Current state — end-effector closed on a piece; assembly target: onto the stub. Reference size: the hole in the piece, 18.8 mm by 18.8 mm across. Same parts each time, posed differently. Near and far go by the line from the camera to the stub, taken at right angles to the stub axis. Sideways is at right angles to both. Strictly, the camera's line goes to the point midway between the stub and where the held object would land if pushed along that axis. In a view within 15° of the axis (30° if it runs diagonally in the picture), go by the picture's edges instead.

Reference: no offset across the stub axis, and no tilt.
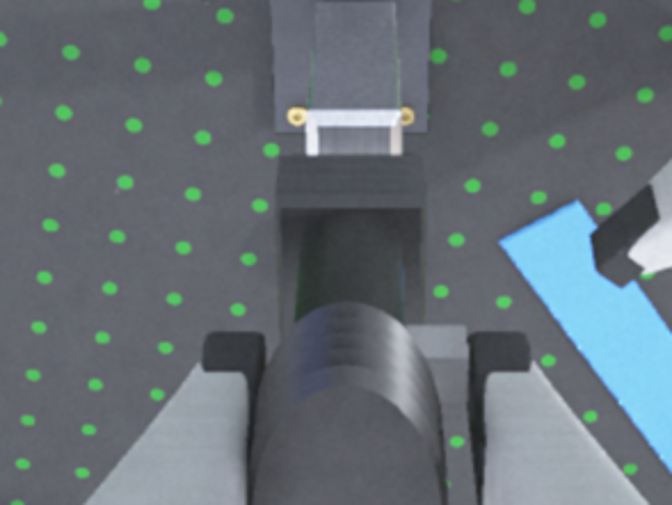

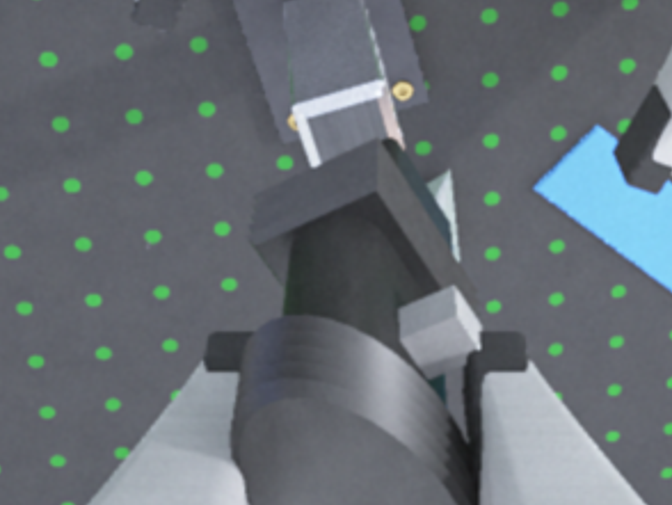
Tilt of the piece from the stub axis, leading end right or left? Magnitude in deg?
right, 7°
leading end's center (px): (368, 206)
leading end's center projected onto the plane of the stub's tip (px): (360, 161)

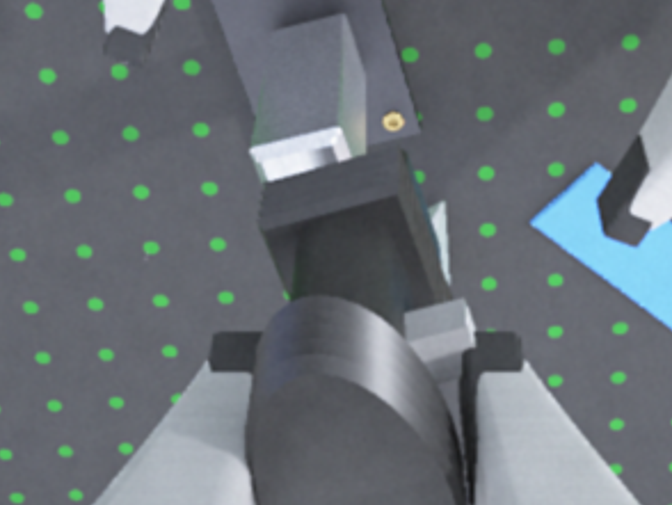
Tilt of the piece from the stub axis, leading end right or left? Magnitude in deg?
0°
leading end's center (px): (363, 215)
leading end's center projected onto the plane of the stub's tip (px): (364, 176)

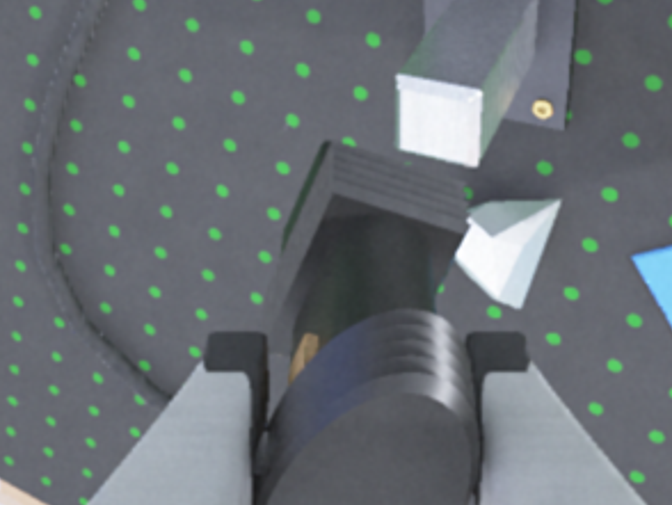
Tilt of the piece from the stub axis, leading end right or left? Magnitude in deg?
left, 19°
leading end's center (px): (361, 206)
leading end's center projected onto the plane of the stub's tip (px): (418, 119)

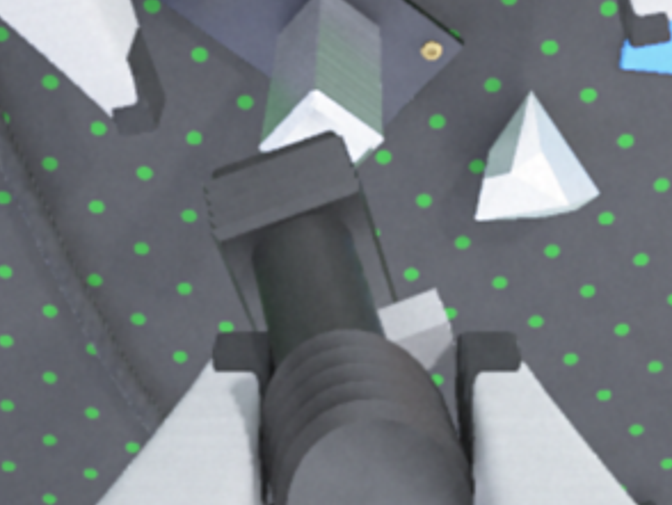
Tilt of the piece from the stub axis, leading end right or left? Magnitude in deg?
left, 15°
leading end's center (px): (289, 194)
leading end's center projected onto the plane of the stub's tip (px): (297, 121)

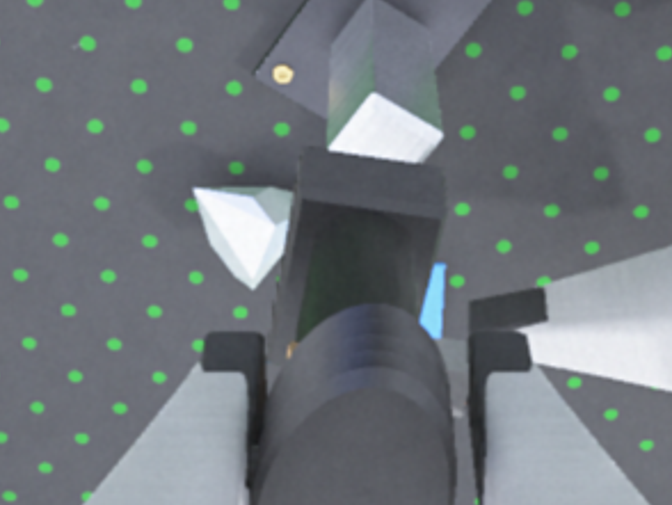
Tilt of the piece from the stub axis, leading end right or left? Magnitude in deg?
0°
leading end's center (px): (355, 206)
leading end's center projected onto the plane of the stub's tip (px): (355, 117)

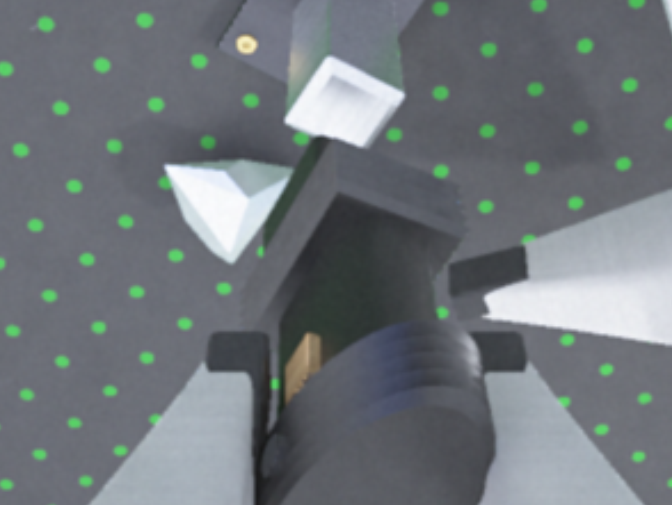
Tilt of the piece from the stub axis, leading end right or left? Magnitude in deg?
left, 2°
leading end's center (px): (345, 200)
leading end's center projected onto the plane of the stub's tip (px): (344, 115)

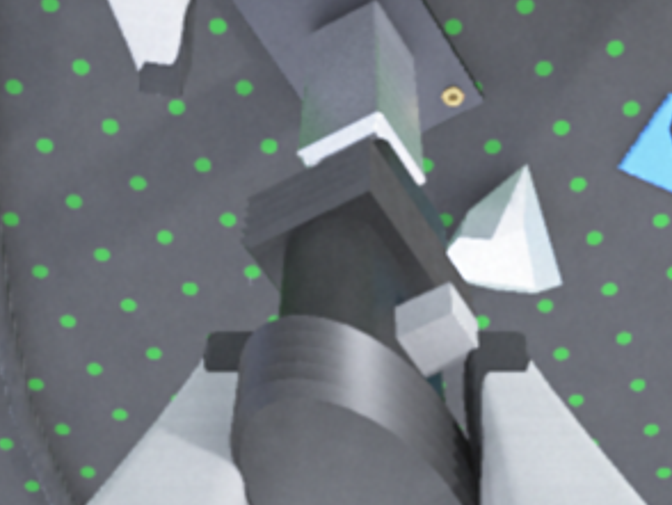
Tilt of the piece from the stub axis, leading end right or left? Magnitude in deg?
0°
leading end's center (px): (361, 207)
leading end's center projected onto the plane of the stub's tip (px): (361, 172)
